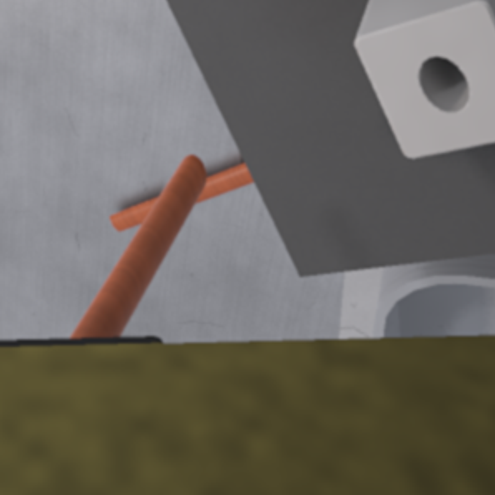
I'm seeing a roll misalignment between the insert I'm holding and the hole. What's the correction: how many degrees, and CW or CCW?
27° CCW
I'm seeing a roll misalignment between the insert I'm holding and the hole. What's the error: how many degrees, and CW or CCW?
27° CW
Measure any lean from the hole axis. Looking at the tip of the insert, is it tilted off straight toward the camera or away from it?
Toward
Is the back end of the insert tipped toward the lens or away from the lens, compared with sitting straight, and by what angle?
Away from the lens, 2°
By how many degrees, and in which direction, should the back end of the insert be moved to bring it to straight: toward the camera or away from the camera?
2°, toward the camera
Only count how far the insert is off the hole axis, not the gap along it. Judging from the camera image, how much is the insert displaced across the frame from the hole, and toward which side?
26.1 mm toward the left
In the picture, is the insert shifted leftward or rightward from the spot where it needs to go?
It's shifted leftward.
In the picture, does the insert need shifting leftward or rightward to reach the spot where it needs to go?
It needs shifting rightward.
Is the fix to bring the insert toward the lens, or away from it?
Toward the lens, 22.9 mm.
